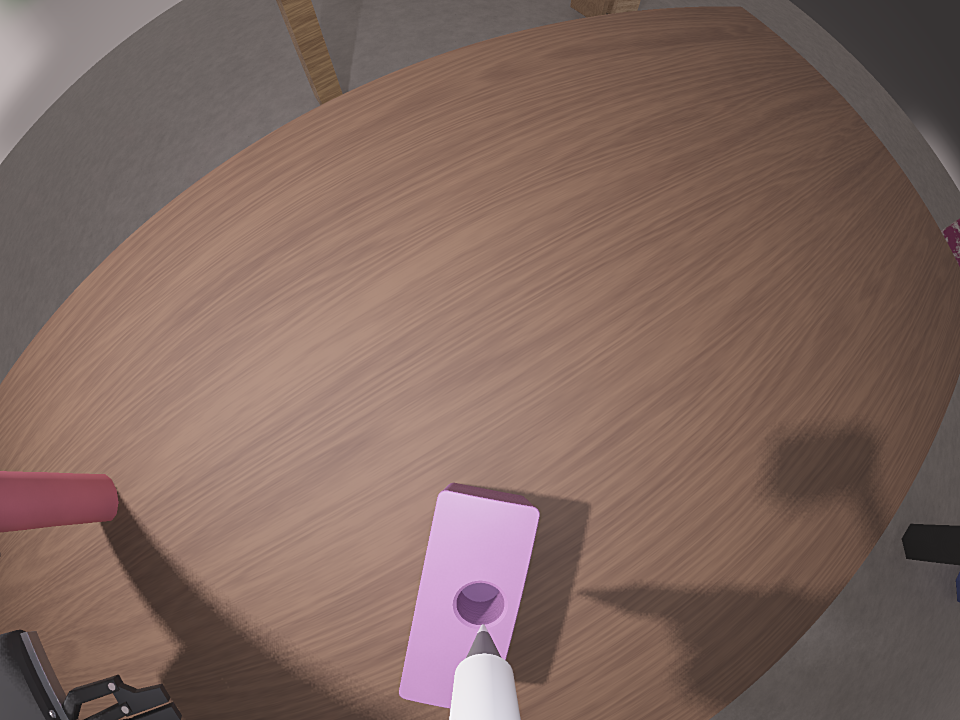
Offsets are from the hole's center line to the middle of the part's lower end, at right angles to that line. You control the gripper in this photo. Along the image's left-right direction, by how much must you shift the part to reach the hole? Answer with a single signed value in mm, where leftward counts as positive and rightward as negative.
+1 mm
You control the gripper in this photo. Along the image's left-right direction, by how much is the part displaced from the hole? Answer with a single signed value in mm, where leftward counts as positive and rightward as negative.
-1 mm
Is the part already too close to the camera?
Yes
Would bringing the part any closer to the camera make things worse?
Yes
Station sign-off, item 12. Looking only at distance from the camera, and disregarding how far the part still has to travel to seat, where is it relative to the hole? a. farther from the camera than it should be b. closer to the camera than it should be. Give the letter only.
b
